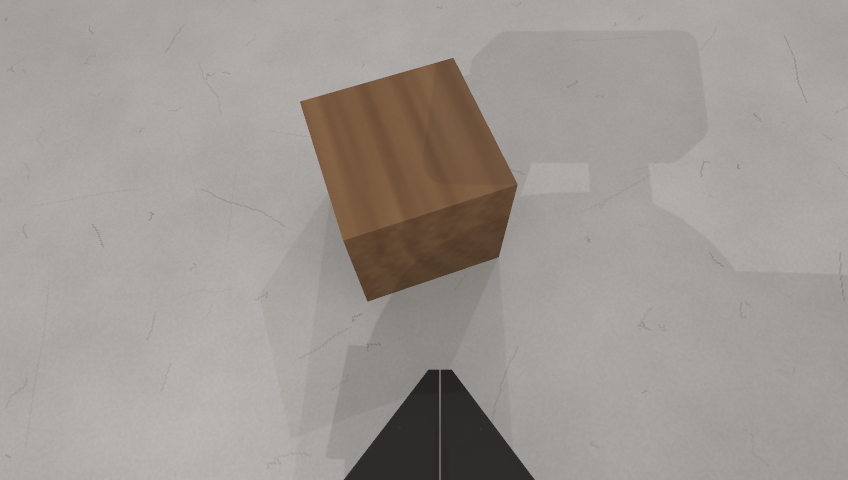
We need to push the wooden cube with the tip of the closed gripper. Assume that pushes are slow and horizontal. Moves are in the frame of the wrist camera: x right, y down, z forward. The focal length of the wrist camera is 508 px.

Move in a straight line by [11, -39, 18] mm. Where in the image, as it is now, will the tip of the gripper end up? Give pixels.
[478, 229]

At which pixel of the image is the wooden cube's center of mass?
[408, 186]

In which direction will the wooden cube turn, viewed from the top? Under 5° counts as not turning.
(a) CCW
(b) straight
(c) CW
a
